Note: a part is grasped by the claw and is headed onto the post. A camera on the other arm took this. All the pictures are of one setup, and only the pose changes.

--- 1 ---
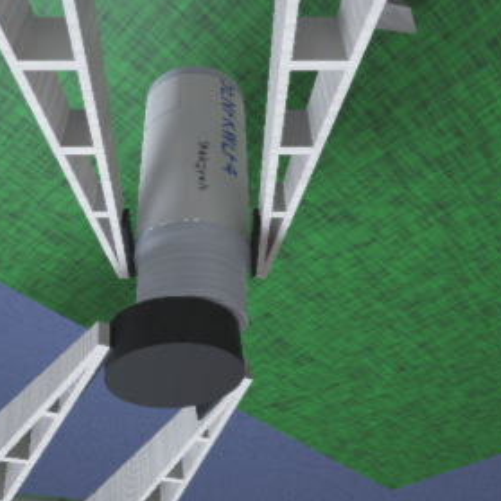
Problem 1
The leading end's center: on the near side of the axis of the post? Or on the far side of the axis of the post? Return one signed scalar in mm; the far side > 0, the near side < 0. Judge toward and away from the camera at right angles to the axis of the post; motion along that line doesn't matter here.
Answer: -3
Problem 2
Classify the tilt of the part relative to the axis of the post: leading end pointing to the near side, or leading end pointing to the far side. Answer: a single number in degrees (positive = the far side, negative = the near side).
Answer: 7
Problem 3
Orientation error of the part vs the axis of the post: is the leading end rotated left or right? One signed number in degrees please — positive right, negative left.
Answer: -4
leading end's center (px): (173, 333)
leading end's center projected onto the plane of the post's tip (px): (174, 319)
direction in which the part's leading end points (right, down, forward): [-0.07, -0.78, 0.63]
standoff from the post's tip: 4 mm

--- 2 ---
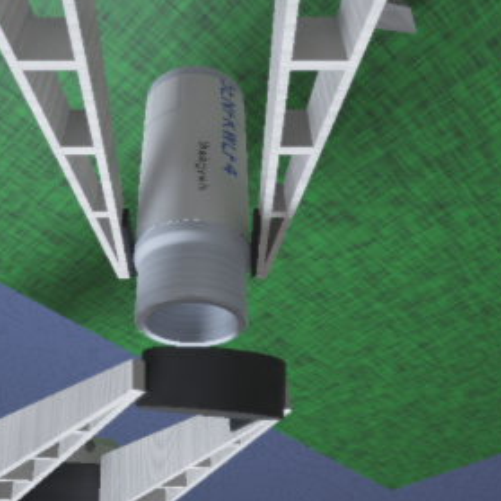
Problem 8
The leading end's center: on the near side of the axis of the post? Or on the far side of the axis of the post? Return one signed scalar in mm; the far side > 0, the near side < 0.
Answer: -11
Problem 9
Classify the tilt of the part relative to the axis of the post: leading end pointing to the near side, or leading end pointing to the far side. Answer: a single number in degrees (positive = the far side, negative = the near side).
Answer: -14
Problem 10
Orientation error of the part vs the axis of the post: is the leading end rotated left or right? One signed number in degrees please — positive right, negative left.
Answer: 4
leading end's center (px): (214, 358)
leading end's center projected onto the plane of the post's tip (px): (214, 306)
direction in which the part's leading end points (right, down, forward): [0.08, -0.95, 0.31]
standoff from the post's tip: 15 mm

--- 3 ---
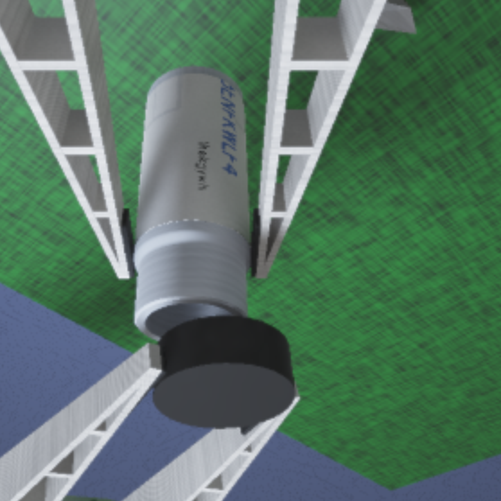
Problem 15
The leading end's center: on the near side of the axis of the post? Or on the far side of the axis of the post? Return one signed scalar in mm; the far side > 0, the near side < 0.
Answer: -2
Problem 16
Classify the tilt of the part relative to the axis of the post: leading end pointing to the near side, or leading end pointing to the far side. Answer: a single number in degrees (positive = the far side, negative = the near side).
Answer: 8
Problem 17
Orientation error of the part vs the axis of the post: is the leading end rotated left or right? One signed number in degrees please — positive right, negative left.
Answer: -1
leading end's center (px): (222, 352)
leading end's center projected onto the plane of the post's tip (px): (221, 322)
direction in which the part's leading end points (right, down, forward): [-0.02, -0.76, 0.65]
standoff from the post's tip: 9 mm

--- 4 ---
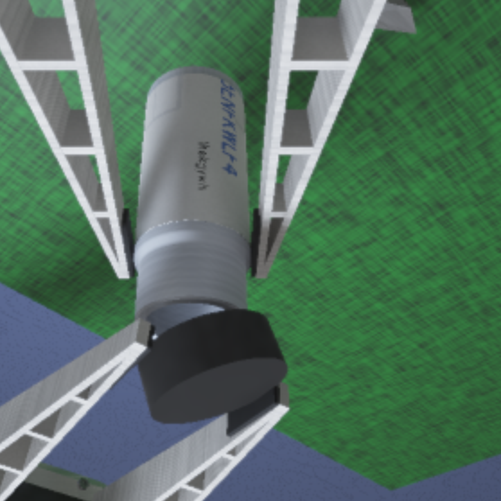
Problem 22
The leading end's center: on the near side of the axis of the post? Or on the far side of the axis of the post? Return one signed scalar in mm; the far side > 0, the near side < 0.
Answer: -7
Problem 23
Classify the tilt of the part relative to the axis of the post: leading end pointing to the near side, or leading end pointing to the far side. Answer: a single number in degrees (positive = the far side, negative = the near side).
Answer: 1
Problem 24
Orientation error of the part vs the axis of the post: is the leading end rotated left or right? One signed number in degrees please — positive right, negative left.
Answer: -18
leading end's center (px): (204, 345)
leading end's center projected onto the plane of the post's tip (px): (204, 314)
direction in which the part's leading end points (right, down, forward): [-0.31, -0.80, 0.52]
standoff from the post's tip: 9 mm
